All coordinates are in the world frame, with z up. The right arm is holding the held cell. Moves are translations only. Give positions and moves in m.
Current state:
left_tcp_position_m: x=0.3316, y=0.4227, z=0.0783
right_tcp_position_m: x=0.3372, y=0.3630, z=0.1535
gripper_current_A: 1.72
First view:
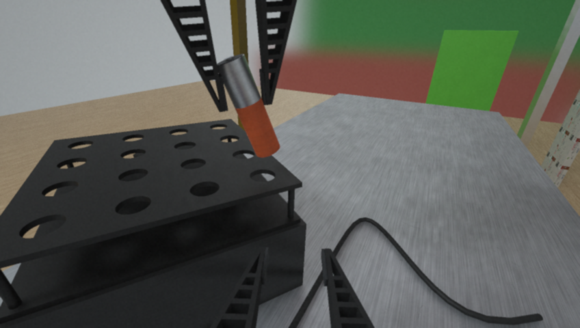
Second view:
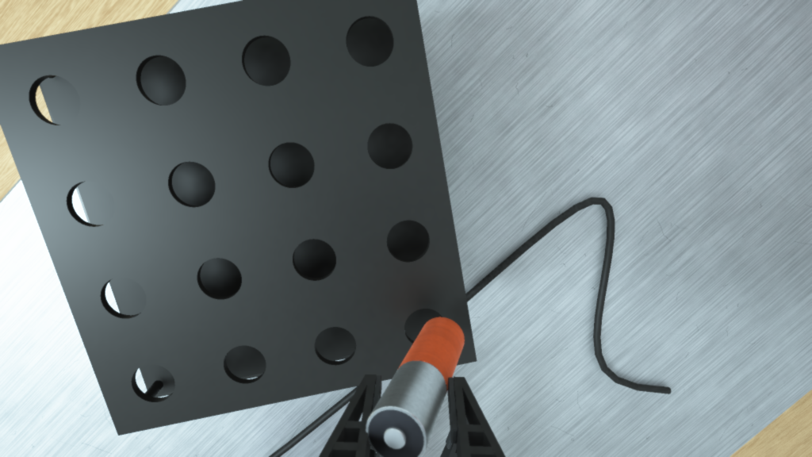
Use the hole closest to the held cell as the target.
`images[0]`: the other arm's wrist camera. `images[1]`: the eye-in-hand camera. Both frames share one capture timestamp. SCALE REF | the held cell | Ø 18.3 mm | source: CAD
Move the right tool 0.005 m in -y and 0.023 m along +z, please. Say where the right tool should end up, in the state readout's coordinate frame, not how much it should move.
x=0.3372, y=0.3580, z=0.1765
